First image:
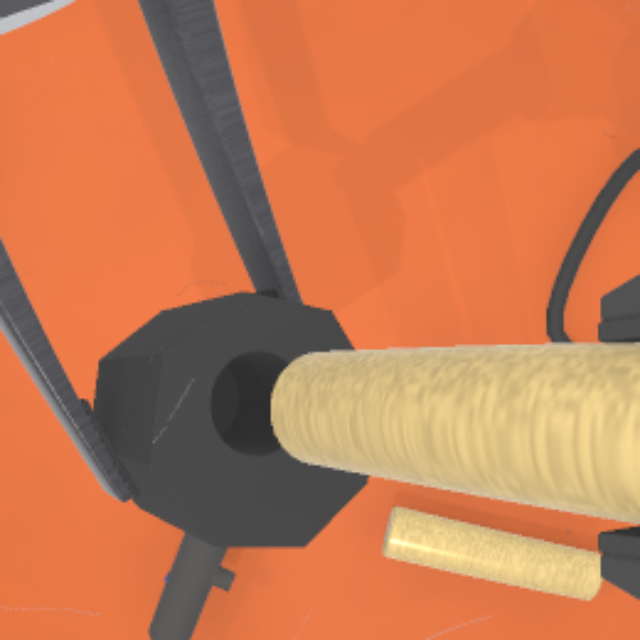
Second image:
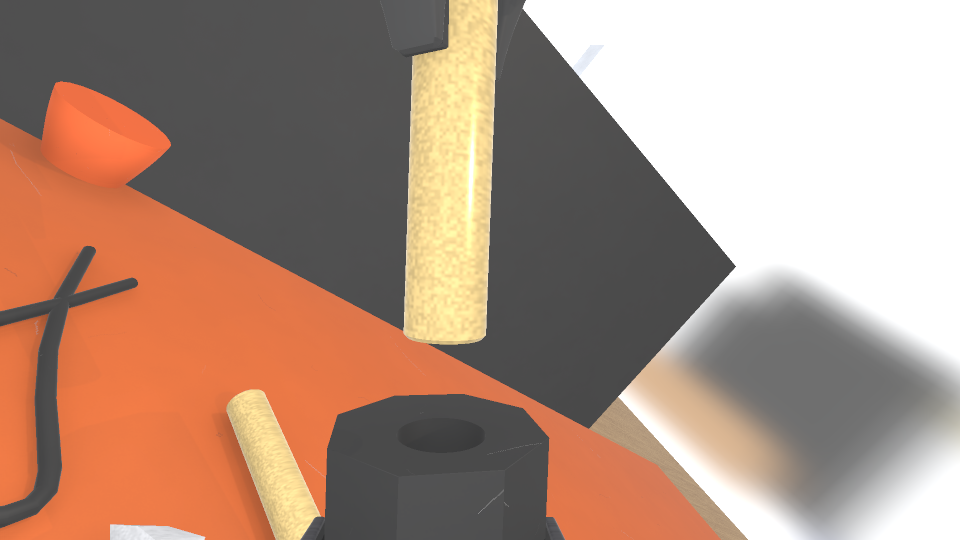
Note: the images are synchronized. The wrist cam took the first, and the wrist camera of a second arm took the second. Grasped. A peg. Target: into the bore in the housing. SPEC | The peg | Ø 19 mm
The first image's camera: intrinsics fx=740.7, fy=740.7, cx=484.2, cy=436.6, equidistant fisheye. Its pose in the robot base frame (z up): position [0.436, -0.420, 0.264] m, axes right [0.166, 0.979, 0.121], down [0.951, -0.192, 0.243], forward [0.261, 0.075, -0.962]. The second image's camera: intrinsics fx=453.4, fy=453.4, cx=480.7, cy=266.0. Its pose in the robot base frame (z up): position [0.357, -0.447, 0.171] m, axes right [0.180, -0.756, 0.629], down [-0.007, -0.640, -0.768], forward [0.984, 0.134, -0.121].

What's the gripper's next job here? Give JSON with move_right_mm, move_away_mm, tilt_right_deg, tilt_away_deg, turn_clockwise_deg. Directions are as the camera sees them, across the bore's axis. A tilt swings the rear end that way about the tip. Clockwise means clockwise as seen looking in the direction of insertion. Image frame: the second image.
{"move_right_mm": 0.0, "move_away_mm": 0.0, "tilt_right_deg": 0, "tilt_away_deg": 0, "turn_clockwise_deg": 0}
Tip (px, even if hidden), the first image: x=317, y=408
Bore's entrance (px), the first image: x=258, y=403
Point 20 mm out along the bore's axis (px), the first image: x=309, y=407
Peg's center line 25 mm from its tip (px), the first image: x=406, y=414
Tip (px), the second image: x=444, y=337
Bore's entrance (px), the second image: x=441, y=433
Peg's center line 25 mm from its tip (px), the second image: x=448, y=229
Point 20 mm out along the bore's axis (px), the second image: x=444, y=348
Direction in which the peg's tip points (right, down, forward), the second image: [-0.04, 1.00, 0.02]
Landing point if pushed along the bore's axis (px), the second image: x=441, y=433
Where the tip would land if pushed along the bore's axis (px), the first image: x=258, y=403
